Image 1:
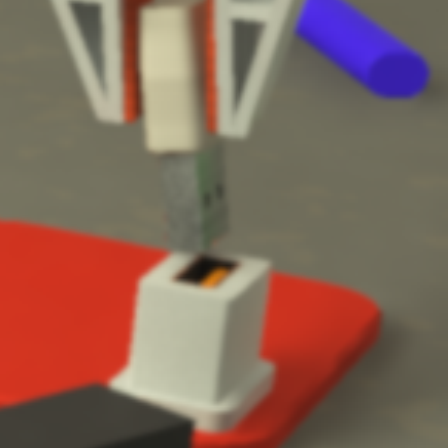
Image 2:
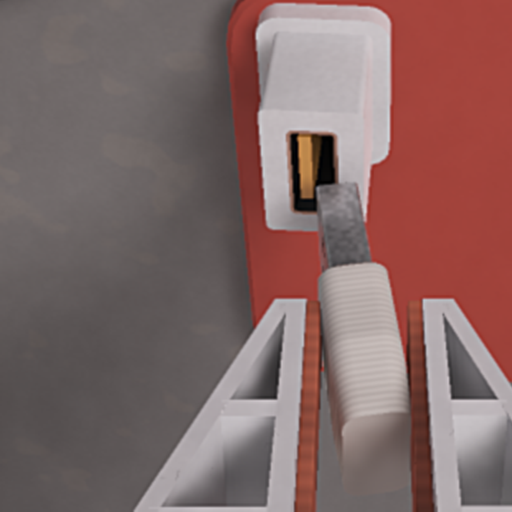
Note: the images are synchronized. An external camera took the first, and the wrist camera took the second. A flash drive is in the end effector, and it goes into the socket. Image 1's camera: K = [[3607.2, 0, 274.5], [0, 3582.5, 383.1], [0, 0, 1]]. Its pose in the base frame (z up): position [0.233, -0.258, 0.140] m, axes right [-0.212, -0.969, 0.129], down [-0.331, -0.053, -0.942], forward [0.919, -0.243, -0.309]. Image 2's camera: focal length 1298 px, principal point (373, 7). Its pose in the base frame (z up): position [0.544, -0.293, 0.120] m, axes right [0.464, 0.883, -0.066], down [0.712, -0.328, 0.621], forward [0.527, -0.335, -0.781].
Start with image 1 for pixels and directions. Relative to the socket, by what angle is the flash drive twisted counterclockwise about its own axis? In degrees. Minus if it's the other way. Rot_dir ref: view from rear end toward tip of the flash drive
0
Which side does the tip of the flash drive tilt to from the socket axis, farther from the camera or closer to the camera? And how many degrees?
5° closer
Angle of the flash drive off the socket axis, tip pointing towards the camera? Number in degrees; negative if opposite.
5
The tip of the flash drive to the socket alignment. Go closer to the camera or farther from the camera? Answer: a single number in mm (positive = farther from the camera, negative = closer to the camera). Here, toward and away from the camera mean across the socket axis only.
-5.6
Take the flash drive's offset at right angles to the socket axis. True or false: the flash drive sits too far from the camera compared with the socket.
True
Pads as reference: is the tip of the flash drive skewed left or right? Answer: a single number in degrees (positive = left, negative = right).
-8
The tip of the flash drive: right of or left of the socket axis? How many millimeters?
1.4 mm left
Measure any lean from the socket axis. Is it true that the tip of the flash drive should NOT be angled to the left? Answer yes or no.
no
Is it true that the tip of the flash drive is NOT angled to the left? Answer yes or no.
yes
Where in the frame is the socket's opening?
(207, 271)
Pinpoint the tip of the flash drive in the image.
(198, 243)
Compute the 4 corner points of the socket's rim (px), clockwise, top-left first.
(172, 280), (202, 255), (240, 263), (212, 288)
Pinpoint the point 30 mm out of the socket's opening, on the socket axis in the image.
(239, 25)
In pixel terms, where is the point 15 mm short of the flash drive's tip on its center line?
(189, 119)
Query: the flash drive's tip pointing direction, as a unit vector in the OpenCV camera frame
[0.07, 0.97, 0.23]
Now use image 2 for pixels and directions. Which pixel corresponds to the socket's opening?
(313, 173)
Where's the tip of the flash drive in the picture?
(337, 218)
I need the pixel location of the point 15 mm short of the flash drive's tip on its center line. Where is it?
(356, 329)
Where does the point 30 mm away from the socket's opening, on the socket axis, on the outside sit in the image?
(280, 409)
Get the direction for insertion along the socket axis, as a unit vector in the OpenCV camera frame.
[0.07, -0.62, 0.78]
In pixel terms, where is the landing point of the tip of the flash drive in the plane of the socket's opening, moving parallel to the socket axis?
(338, 206)
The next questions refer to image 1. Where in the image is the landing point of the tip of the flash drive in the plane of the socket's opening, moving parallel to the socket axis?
(197, 257)
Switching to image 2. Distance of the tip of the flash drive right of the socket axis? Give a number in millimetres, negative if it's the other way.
3.3
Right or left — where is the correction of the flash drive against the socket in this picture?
Left
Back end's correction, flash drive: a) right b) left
b
